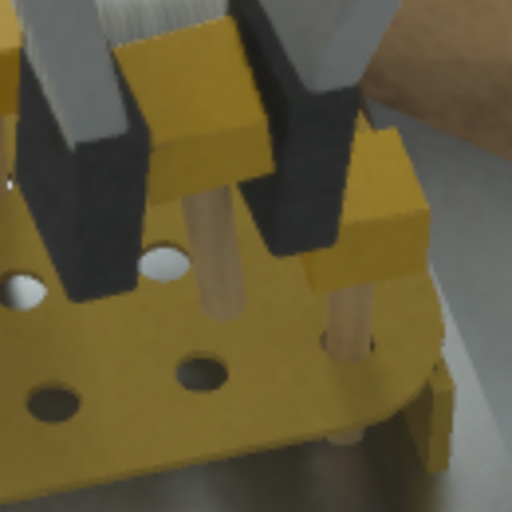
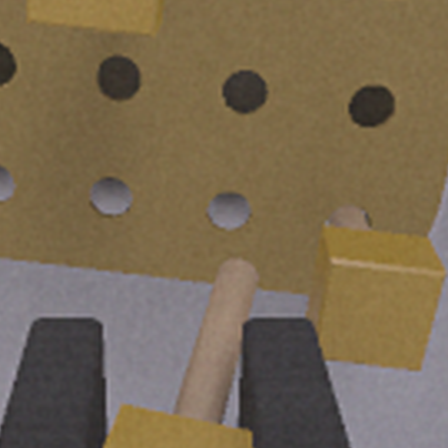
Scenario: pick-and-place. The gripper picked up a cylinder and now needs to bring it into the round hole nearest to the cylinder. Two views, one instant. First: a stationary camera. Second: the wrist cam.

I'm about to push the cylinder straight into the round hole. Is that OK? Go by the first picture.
No. Swing the cylinder's back end 5 deg to the right and 11 deg away from the viewer, pivoting on its tip. Move the cylinder 3 mm to the left and 2 mm away from the viewer. Then slide it straight in.
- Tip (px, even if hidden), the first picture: (223, 302)
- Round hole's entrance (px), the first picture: (201, 371)
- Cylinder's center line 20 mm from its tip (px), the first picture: (209, 220)
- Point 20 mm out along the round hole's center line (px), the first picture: (201, 269)
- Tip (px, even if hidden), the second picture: (238, 273)
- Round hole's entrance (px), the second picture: (229, 212)
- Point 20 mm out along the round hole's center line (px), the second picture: (227, 263)
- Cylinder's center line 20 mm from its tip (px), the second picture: (214, 359)
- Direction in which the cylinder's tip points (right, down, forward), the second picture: [0.22, -0.54, 0.81]
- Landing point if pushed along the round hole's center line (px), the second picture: (239, 230)
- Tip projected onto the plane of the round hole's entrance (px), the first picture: (223, 386)
